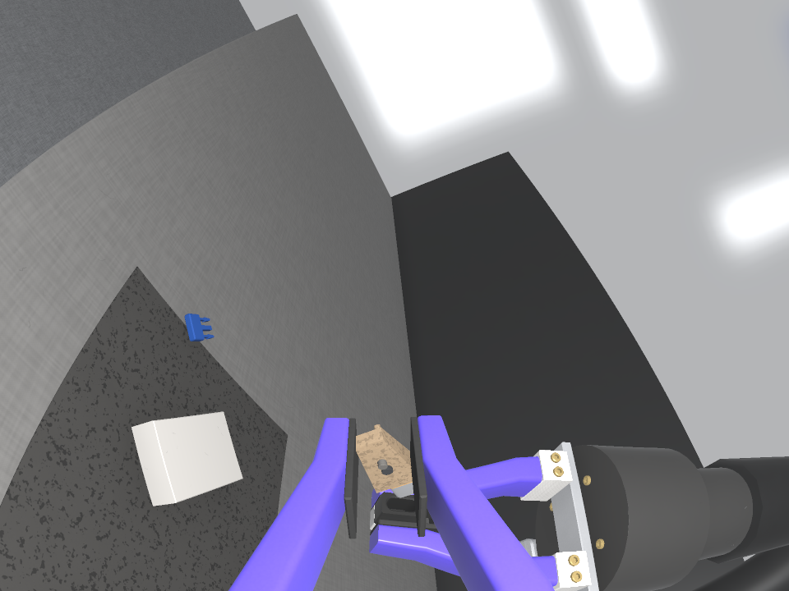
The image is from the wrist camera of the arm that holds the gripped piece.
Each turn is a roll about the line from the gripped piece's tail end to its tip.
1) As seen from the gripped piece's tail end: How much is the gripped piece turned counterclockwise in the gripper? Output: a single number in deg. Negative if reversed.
7
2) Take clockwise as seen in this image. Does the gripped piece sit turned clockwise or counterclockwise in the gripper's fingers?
Counterclockwise
